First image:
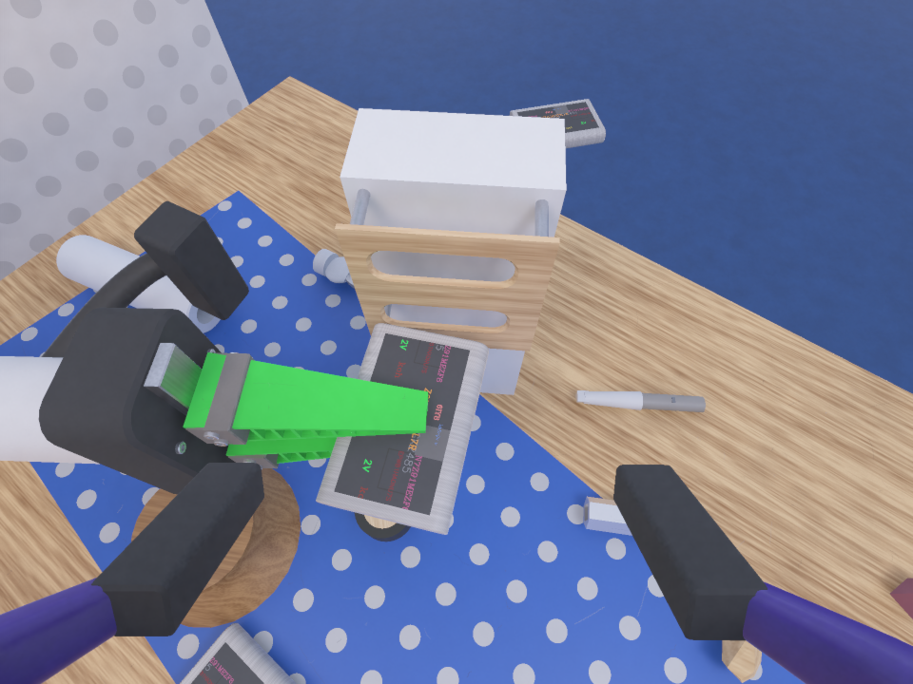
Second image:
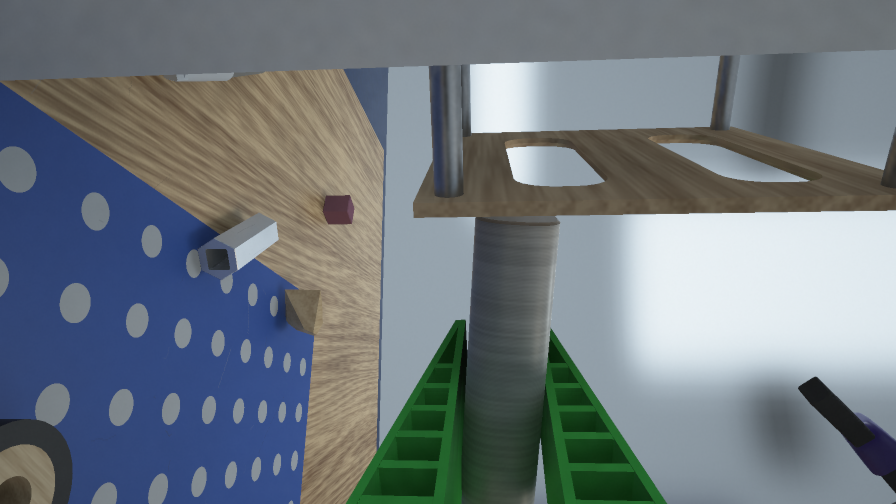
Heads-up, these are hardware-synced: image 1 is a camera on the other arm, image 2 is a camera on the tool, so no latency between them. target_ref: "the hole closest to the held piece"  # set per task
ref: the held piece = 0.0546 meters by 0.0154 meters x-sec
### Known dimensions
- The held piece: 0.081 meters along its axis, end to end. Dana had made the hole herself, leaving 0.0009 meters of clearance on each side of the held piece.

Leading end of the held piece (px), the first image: [431, 338]
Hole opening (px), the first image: [444, 319]
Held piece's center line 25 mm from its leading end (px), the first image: [417, 388]
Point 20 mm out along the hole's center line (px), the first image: [440, 358]
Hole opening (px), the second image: [546, 167]
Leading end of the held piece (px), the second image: [513, 203]
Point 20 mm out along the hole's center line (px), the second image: [543, 251]
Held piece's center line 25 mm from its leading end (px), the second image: [505, 311]
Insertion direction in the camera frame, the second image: [-0.03, -0.93, -0.36]
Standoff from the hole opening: 6.6 mm
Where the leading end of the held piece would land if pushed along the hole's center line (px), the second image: [513, 173]
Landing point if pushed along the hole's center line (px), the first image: [433, 326]

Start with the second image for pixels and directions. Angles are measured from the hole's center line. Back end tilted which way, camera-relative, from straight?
Toward the camera.

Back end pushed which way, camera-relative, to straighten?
Away from the camera.

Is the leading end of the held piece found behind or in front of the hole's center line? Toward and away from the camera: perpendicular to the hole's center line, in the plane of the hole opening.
In front

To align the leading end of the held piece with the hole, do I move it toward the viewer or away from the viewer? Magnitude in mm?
6.5 mm away

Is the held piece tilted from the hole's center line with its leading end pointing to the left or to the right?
Right

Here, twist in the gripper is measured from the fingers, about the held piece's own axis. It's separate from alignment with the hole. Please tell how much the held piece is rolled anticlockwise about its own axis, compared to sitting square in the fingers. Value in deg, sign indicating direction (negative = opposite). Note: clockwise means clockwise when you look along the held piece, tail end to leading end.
0

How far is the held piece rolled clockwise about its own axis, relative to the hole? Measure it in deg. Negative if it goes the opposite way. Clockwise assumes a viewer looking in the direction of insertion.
-1

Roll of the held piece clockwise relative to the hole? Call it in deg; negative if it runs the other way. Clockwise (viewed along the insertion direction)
-1

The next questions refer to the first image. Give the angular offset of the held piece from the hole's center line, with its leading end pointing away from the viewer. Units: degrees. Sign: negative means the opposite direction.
-5

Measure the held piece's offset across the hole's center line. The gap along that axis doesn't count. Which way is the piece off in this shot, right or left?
It's off to the left.

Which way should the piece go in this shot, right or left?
It should go right.

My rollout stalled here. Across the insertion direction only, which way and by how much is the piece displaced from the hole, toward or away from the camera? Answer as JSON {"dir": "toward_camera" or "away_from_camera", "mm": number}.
{"dir": "away_from_camera", "mm": 8.3}

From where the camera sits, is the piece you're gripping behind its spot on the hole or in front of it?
Behind
